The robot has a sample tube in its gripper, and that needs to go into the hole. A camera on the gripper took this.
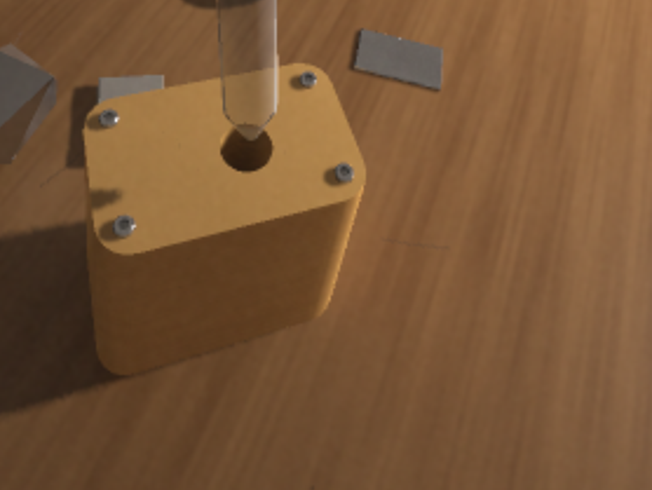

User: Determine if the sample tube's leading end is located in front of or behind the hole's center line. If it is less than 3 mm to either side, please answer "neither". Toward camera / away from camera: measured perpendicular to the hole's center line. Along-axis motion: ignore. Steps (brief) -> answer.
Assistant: Leading end at [250, 134], hole at [246, 147]
Gap along the axis ≈ 11.5 mm
Pushed straight in, it lands at [245, 167]
Its miss has a component of 20.0 px toward the viewer
Scale that way ≈ 4.28 px/mm
Offset = 20.0 / 4.28 = 4.7 mm
So: In front

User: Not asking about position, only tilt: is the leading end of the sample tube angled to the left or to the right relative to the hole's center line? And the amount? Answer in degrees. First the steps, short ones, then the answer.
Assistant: Leading end at [250, 134]
30 mm back along its center line: [247, 34]
If it were straight, that would be at [266, 36]
The difference has a component of 18.4 px to the left
At about 5.38 px/mm, that's 18.4 / 5.38 = 3.4 mm
Its rear end leans asin(3.4 / 30) = 7° that way, so its leading end points to the right
So: Right, 7 degrees

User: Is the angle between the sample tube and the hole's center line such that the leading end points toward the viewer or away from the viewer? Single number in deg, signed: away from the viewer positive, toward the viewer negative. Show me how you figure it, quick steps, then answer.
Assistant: Leading end at [250, 134]
30 mm back along its center line: [247, 34]
If it were straight, that would be at [266, 36]
The difference has a component of 0.4 px away from the viewer
At about 4.28 px/mm, that's 0.4 / 4.28 = 0.1 mm
Its rear end leans asin(0.1 / 30) = 0° that way
So: 0
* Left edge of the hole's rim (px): [220, 143]
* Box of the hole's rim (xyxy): [219, 123, 272, 172]
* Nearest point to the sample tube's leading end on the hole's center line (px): [251, 114]
